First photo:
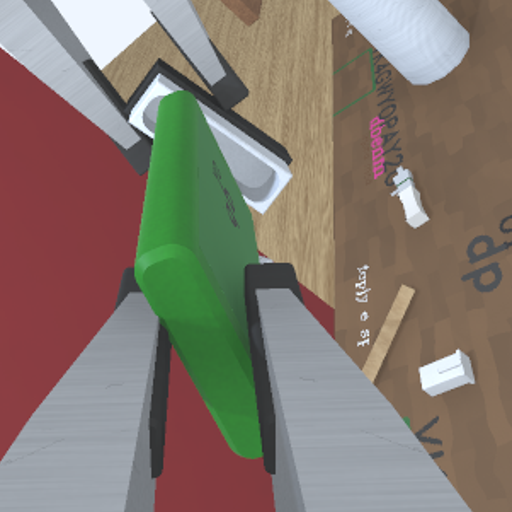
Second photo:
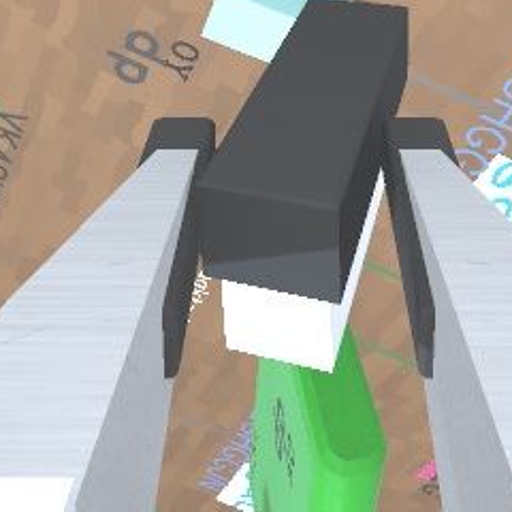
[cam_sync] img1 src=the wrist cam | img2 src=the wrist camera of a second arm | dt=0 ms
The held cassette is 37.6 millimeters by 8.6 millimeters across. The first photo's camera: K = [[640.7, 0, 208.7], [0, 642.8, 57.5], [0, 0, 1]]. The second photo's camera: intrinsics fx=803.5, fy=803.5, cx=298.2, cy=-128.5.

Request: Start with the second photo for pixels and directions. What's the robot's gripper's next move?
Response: Swing the held cassette's tail end 6.5 degrees right and 5.1 degrees towards the camera, pivoting on its leading end. Roll it 29.4 degrees counterclockwise, as seen from its tail end. Move the held cassette 0.8 mm right and 2.2 mm away from the camera. Then push it straight in.
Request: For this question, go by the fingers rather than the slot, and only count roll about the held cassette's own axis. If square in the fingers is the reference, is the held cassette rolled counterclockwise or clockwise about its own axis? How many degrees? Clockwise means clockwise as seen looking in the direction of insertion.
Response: counterclockwise, 22.8 degrees
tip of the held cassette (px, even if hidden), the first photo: x=206, y=163
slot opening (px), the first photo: x=211, y=149
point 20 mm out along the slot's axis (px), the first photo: x=217, y=177
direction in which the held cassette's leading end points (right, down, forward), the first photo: [-0.02, -0.29, 0.96]
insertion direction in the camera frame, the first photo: [-0.06, -0.16, 0.99]
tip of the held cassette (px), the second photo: x=321, y=326
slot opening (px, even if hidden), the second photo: x=324, y=232
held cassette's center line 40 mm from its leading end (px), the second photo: x=298, y=503
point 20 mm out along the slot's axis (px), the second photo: x=327, y=345
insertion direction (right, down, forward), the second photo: [-0.03, -0.95, -0.30]
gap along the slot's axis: 14.0 mm
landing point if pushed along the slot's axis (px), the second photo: x=319, y=244
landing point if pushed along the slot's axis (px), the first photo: x=203, y=144
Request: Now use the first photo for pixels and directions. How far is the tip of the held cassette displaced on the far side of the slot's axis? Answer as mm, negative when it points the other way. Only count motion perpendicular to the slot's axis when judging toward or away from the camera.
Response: -1.6
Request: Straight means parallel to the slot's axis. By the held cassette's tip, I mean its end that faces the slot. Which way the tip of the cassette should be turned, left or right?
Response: It should be turned to the left.
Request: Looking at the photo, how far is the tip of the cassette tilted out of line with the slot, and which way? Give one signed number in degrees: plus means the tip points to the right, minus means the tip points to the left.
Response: 3.3°
